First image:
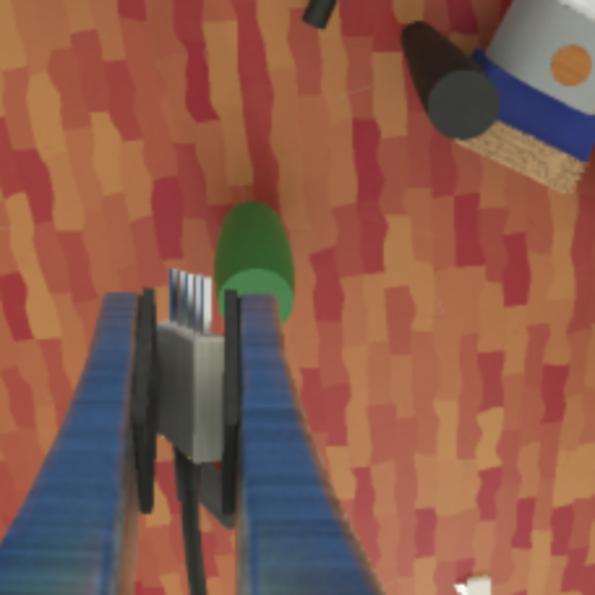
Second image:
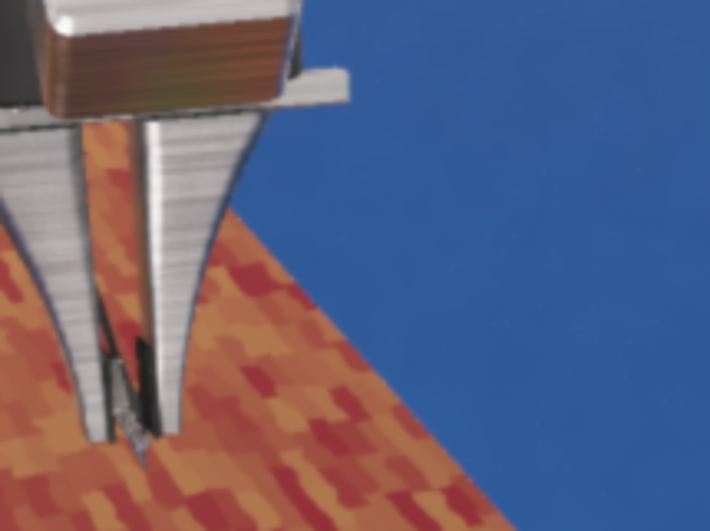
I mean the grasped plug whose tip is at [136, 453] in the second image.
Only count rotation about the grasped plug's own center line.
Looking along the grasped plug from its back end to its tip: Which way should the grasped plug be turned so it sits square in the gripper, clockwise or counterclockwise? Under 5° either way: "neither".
Counterclockwise

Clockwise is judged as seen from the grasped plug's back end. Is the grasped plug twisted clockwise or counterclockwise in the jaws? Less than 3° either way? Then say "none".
Clockwise

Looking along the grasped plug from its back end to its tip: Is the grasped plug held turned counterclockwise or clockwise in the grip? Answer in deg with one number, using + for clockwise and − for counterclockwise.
20

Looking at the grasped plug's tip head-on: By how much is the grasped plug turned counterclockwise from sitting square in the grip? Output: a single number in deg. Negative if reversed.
20
